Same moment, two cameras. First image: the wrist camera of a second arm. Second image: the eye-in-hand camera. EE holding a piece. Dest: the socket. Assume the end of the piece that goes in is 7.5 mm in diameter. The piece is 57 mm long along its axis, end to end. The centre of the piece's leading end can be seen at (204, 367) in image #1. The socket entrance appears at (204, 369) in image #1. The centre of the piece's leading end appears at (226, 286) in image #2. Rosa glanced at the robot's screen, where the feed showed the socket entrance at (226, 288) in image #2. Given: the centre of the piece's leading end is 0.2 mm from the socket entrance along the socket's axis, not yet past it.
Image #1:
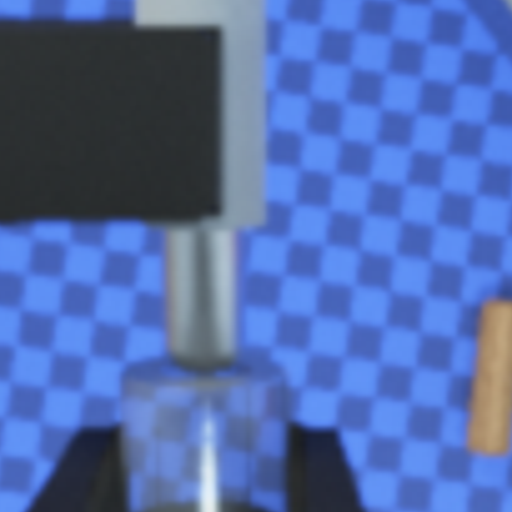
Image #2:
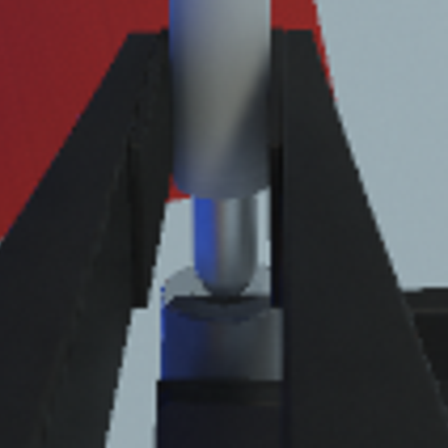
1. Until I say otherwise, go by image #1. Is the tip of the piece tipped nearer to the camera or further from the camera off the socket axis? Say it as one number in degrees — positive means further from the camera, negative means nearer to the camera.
0
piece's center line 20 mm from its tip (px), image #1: (202, 148)
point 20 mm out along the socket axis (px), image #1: (202, 149)
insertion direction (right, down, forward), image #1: [0.00, 0.99, 0.17]
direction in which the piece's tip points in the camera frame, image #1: [0.00, 0.99, 0.17]
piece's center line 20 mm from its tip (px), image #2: (222, 125)
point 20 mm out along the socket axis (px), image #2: (222, 126)
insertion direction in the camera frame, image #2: [0.01, 0.98, 0.22]
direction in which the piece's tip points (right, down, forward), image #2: [0.01, 0.98, 0.22]
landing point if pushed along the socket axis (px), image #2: (226, 288)
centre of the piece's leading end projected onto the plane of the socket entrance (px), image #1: (204, 369)
